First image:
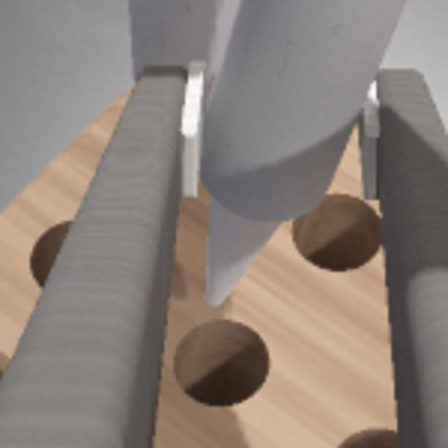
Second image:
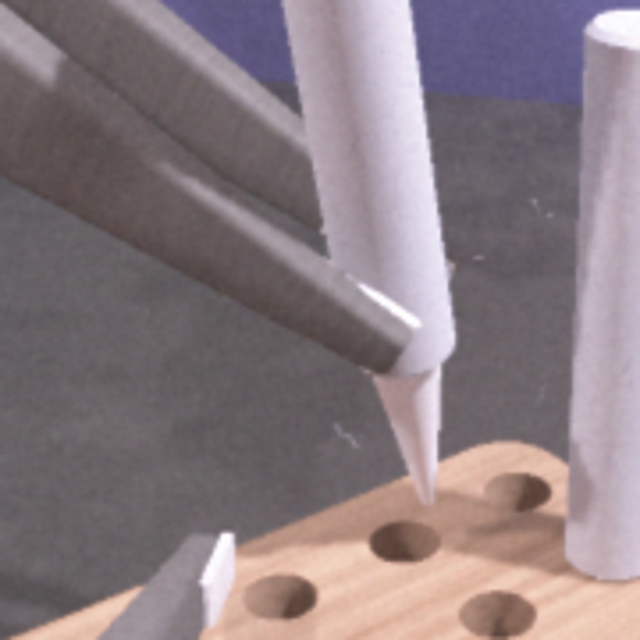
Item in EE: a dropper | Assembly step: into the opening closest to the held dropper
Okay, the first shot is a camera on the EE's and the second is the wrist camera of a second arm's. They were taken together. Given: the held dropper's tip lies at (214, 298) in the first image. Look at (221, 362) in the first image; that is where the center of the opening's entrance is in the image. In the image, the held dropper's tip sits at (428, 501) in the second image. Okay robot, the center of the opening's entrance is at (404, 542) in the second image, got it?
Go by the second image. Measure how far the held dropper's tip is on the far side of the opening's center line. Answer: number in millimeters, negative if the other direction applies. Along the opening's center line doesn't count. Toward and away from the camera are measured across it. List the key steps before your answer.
The second image: lower end at (428, 501), opening at (404, 542)
The first image: lower end at (214, 298), opening at (221, 362)
Let g be the gap along the axis, d the offset away from the second image's camera, and s the offset to the right in the second image
s ≈ 3.3 mm
In the second image it looks 5.3 mm out along the axis: 0.81 g + 0.59 d - 0.01 s = 5.3
In the first image it looks -0.6 mm across the axis (right is positive): -0.97 d - 0.24 s = -0.6
Solving: g = 6.7 mm, d = -0.2 mm
Answer: -0.2

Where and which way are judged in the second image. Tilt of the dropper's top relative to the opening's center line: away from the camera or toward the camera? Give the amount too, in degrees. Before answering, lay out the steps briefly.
If it were straight, the dropper would be seen about 55° from end-on
It's seen about 46° from end-on
Its top leans 55 - 46 = 9° toward the camera, so its lower end points away from the camera
Answer: toward, 9°

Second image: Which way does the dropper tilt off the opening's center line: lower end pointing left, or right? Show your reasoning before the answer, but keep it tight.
Lower end at (428, 501)
50 mm back along its center line: (374, 176)
If it were straight, that would be at (424, 142)
The difference has a component of 49.9 px left
At about 8.84 px/mm, that's 49.9 / 8.84 = 5.6 mm
Its top leans asin(5.6 / 50) = 6° that way, so its lower end points right
Answer: right

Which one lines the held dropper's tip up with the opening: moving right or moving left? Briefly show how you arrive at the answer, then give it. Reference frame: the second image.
Lower end at (428, 501), opening at (404, 542)
Gap along the axis ≈ 6.8 mm
Pushed straight in, it lands at (429, 542)
Its miss has a component of 24.5 px right
Scale that way ≈ 7.45 px/mm
Offset = 24.5 / 7.45 = 3.3 mm
Answer: left

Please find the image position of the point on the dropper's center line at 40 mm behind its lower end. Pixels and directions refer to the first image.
(294, 75)

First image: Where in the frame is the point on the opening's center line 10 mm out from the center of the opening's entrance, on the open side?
(220, 309)

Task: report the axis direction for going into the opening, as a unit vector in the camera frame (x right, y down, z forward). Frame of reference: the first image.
[-0.02, 0.72, 0.69]

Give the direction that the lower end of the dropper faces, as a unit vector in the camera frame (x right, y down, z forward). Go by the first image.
[-0.20, 0.66, 0.72]

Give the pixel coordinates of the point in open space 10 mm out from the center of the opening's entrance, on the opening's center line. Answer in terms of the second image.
(403, 480)

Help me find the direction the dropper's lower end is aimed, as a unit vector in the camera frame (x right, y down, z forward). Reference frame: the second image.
[0.10, 0.78, 0.61]

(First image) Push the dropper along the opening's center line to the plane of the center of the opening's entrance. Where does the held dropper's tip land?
(215, 334)

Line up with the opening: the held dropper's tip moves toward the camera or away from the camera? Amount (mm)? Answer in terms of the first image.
toward, 3.2 mm

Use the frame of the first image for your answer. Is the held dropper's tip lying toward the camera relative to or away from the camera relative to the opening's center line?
away

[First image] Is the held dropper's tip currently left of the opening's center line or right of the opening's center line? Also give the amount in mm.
left, 0.6 mm
